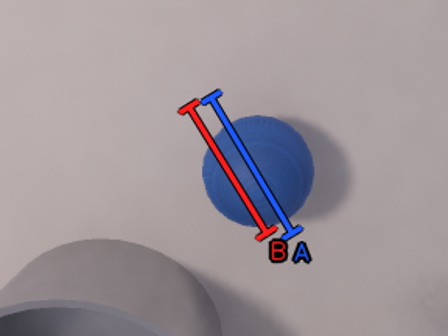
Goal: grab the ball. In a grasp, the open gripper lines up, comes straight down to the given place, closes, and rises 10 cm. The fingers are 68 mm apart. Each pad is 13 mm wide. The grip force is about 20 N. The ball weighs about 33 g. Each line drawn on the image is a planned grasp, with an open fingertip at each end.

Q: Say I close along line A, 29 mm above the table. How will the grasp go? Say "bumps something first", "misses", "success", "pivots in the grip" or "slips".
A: success
